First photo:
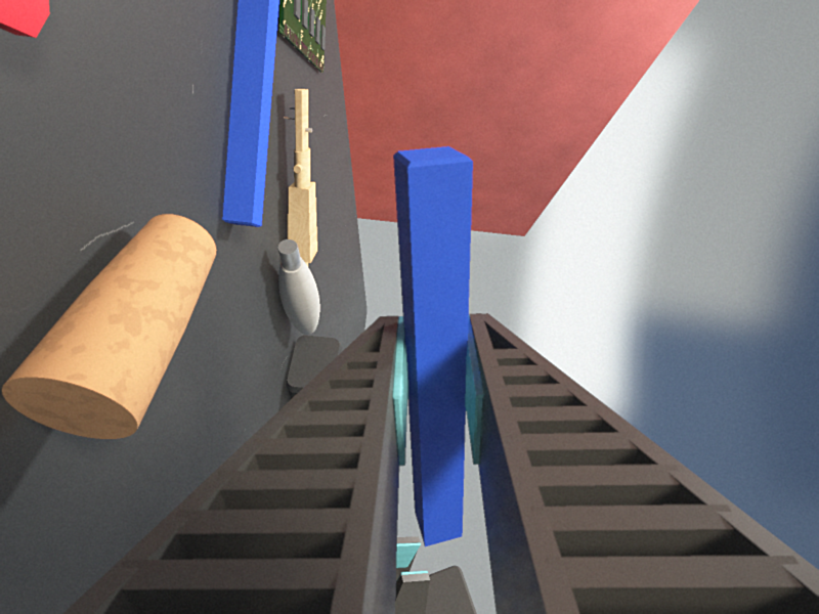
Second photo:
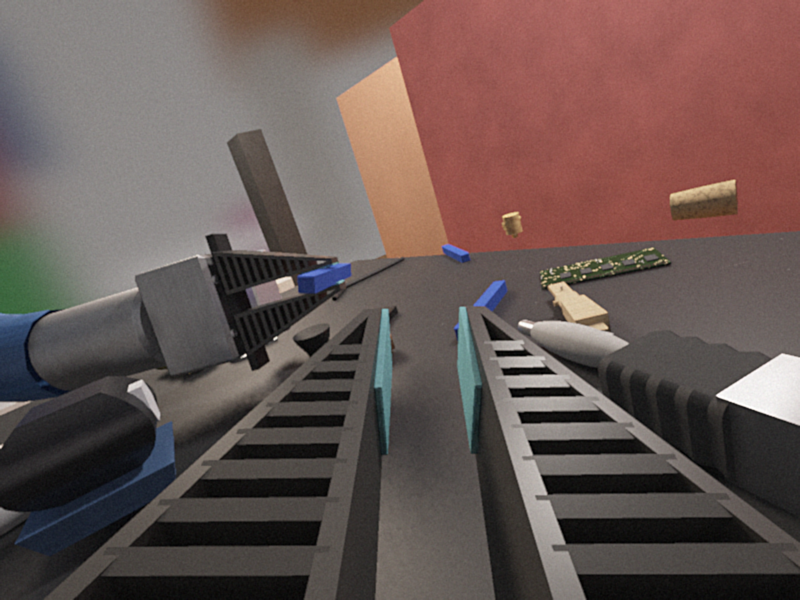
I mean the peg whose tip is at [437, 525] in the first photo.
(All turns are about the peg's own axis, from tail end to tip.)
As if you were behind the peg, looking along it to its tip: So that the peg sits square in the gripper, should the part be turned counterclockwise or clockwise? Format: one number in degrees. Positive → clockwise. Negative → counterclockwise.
15

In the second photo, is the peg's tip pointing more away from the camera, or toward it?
Toward

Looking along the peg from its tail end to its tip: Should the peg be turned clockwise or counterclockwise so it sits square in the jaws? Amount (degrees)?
Clockwise, 15°
